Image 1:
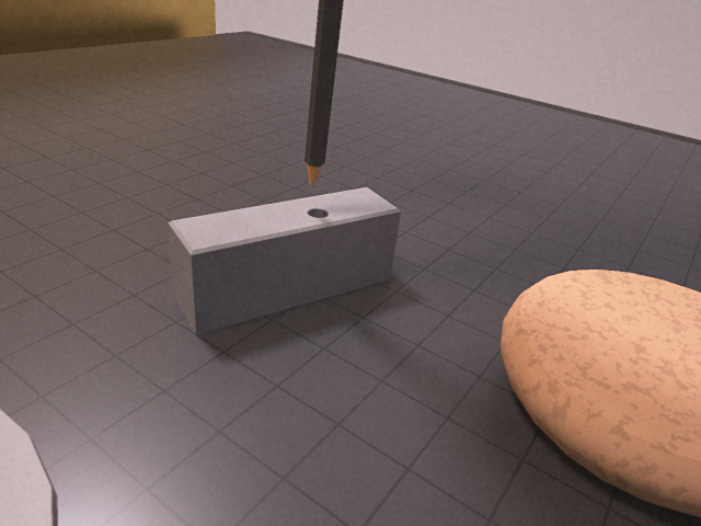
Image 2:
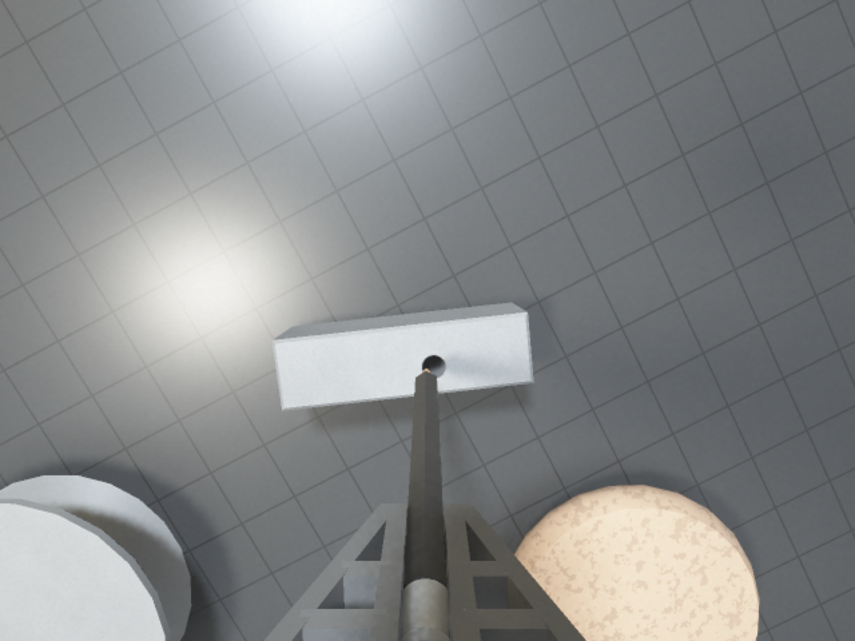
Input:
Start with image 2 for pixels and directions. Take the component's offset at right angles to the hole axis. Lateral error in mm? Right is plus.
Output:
-3 mm
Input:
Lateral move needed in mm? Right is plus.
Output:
3 mm
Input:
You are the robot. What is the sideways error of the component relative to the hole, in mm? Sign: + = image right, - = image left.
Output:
-3 mm
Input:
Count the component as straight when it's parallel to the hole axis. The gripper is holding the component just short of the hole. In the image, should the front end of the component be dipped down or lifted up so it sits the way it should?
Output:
down
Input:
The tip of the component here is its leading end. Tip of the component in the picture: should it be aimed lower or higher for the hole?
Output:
lower
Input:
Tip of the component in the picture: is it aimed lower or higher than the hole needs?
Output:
higher
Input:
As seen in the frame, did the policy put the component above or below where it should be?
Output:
Above
